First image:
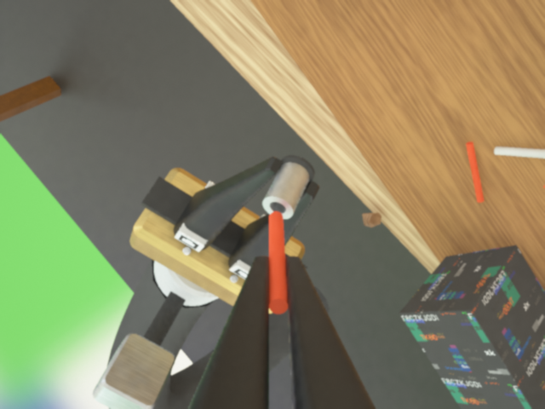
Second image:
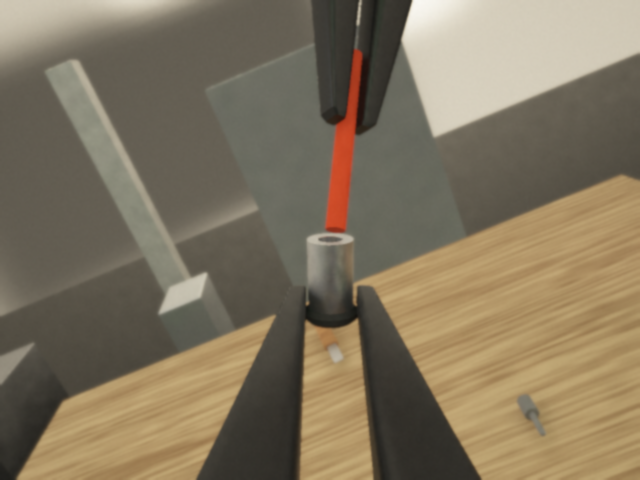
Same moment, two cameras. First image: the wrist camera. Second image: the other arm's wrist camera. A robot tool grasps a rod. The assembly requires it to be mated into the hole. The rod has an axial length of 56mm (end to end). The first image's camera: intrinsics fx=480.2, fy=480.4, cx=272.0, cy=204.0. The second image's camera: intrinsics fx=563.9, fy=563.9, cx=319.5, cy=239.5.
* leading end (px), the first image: (276, 217)
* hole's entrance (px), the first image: (277, 208)
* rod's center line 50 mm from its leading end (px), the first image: (278, 293)
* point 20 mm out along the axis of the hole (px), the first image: (258, 247)
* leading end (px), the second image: (335, 230)
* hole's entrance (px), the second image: (330, 239)
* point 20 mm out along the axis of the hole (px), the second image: (329, 167)
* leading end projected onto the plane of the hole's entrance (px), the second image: (335, 240)
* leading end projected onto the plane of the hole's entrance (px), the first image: (278, 212)
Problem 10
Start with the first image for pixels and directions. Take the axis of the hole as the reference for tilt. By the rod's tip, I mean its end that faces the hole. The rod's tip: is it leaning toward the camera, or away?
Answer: away
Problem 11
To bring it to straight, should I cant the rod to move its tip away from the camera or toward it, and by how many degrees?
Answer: Tip toward the camera, 30.4°
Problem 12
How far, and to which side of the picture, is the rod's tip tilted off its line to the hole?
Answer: 12.3° to the left
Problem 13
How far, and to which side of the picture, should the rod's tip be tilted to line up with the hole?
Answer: 12.3° to the right
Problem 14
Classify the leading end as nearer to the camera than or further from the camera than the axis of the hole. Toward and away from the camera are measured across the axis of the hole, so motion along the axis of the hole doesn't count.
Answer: further
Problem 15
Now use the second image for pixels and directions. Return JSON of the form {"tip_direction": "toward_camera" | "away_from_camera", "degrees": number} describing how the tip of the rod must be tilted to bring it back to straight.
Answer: {"tip_direction": "away_from_camera", "degrees": 32.0}
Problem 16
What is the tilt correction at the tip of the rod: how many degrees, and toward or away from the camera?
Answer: 32.0° away from the camera
